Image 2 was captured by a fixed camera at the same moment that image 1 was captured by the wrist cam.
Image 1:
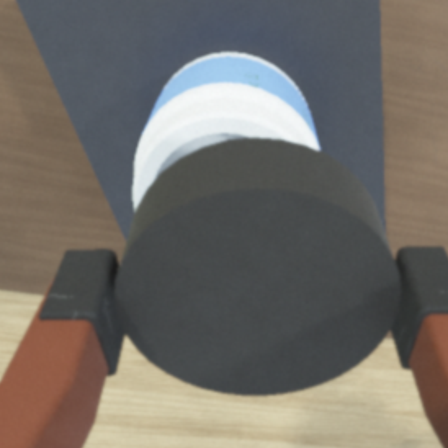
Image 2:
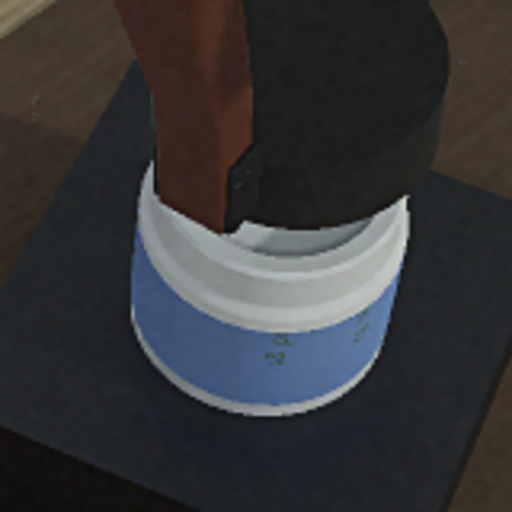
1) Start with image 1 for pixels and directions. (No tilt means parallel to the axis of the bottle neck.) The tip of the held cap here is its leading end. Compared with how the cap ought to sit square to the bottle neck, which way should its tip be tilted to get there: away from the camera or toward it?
Away from the camera
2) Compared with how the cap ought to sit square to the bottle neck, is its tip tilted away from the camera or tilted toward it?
Toward it
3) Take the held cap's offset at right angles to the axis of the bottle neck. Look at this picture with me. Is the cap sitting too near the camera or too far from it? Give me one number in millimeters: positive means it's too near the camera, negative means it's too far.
+4.9 mm
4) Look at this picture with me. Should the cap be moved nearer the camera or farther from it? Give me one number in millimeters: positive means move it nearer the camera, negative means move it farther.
-4.9 mm
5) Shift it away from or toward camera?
Away
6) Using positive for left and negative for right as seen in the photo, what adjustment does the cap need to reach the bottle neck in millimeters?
+7.2 mm
